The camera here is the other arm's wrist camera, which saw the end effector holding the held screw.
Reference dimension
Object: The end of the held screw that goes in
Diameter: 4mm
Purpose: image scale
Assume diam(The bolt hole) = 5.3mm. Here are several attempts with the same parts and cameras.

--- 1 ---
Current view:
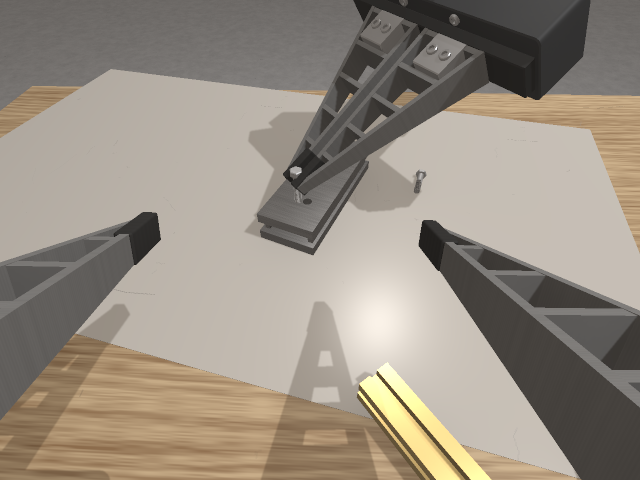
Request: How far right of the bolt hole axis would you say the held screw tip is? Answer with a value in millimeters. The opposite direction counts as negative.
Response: -5
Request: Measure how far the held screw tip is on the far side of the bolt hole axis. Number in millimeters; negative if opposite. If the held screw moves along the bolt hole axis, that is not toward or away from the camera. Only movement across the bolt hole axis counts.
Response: -4
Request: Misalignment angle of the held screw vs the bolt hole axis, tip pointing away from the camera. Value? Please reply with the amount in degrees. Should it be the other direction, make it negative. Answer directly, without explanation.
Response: +1

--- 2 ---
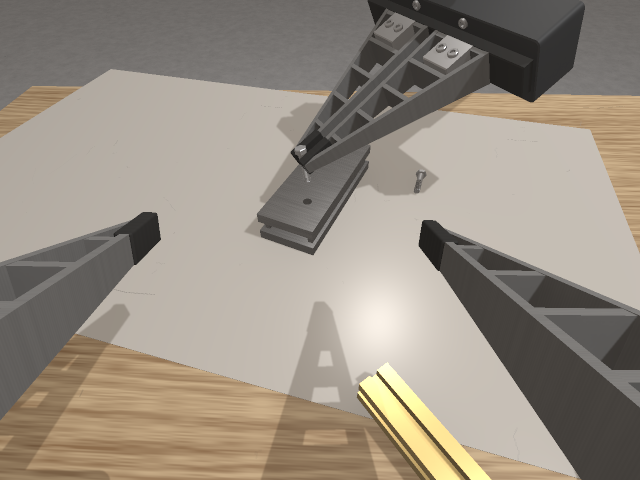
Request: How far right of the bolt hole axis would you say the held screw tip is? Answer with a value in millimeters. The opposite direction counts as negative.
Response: +1
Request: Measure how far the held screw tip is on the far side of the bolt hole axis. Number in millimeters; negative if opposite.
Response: +10
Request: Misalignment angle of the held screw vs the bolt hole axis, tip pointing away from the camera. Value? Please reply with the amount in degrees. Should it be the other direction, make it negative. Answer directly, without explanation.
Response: -5

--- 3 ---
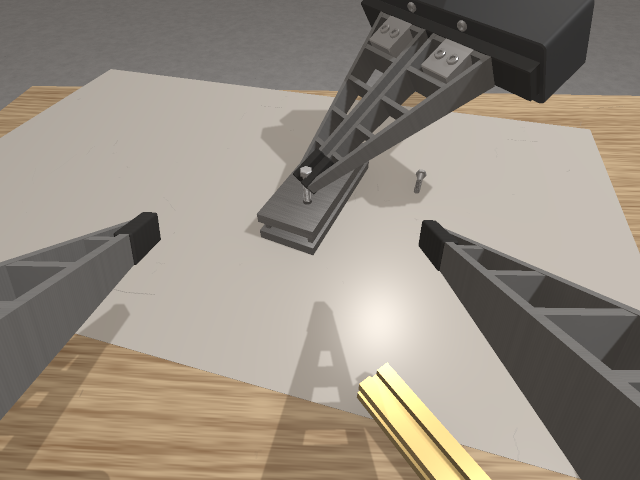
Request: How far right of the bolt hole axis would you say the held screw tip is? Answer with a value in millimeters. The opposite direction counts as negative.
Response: 0
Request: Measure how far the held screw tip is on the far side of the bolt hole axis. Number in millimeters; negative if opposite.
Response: 0
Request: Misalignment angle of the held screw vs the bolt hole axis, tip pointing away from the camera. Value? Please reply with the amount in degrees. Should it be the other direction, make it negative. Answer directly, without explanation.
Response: 0

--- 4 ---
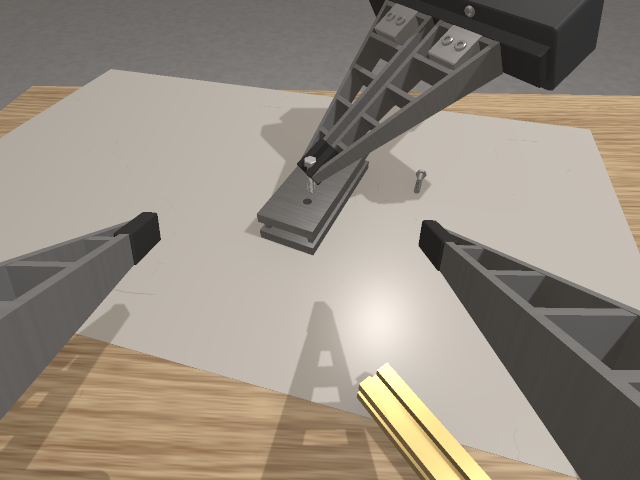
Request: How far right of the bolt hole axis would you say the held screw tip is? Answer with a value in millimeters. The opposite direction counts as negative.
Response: +2
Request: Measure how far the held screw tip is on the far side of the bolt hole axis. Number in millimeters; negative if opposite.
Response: +1
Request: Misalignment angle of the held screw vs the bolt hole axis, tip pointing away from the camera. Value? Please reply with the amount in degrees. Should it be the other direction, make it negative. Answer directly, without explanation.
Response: 0
